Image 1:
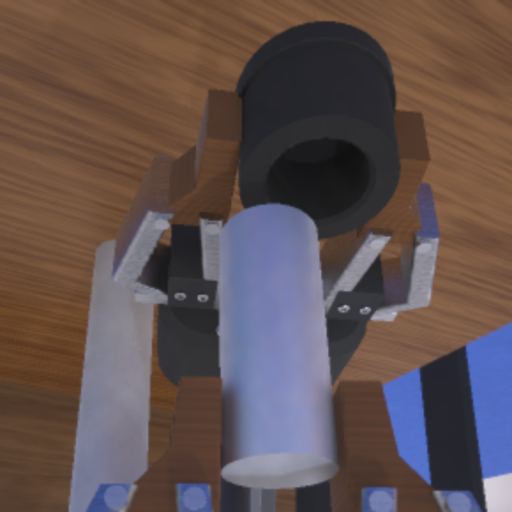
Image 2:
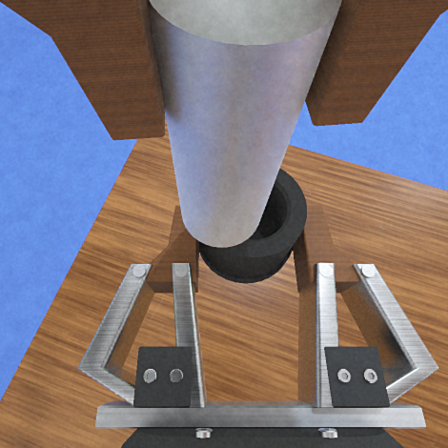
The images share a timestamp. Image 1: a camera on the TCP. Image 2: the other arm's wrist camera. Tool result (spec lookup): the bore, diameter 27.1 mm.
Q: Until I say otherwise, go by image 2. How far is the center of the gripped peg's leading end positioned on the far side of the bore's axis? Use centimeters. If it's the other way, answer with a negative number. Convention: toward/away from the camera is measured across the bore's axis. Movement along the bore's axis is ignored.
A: -1.0
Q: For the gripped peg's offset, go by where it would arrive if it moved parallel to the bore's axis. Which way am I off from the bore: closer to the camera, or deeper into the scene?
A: Closer to the camera.
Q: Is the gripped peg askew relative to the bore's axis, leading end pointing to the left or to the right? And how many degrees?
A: Left, 1°
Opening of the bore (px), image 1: (317, 186)
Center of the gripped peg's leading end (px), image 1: (268, 240)
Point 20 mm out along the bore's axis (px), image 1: (322, 247)
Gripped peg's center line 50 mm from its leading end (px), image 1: (276, 413)
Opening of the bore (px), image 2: (251, 204)
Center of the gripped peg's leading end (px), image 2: (221, 210)
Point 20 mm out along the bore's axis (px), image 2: (259, 173)
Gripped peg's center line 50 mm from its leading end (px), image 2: (234, 76)
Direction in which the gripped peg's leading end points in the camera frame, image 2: [-0.02, 0.41, 0.91]
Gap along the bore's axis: 1.2 cm
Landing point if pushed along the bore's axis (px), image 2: (220, 225)
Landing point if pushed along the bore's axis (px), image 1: (267, 206)
